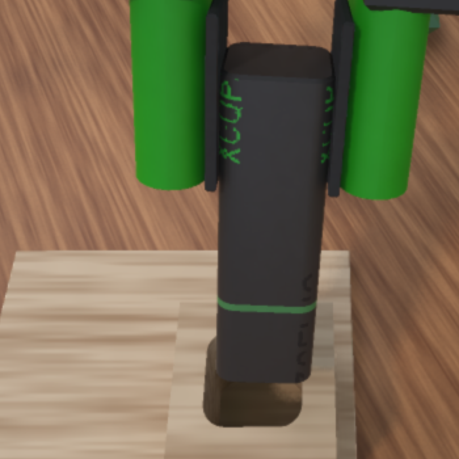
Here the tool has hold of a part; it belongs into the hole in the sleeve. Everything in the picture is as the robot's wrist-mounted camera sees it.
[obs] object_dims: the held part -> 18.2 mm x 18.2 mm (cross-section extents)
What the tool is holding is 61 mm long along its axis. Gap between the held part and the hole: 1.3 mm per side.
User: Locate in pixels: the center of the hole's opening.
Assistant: (253, 377)

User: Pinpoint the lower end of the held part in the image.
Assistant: (264, 352)

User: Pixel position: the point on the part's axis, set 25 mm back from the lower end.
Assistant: (269, 245)

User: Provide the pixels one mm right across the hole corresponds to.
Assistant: 4.7

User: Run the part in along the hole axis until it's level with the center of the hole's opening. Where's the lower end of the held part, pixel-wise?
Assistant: (267, 377)

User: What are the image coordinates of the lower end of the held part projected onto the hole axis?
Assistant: (249, 353)

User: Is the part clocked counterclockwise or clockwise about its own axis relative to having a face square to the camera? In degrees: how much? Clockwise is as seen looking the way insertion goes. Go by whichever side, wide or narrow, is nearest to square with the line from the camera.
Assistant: 0.0°

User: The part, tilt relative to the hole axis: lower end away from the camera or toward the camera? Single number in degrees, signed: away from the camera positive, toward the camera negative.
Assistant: -28.5

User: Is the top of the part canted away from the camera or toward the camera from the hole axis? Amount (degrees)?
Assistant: 28.5° away

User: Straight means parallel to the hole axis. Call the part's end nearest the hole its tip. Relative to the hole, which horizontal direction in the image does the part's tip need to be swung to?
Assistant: Right

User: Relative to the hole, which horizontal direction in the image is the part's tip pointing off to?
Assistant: Left
